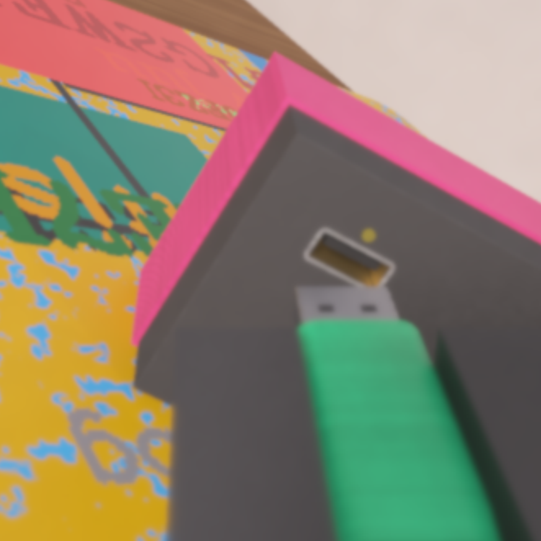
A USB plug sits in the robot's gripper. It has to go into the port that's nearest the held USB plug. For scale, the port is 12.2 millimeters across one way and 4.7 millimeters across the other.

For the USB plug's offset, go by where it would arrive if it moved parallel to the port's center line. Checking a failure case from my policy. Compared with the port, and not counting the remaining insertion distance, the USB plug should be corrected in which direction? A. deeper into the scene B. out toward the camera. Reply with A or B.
A

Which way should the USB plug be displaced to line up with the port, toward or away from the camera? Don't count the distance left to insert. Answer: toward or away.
away

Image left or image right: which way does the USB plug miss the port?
Image left

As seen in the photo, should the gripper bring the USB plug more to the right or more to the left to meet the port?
It should bring it more to the right.

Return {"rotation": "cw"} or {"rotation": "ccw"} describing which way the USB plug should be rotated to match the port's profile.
{"rotation": "cw"}

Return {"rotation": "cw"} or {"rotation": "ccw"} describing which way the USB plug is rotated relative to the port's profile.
{"rotation": "ccw"}

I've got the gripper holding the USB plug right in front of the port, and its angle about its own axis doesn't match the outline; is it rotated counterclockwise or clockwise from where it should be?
It's rotated 30° counterclockwise from where it should be.
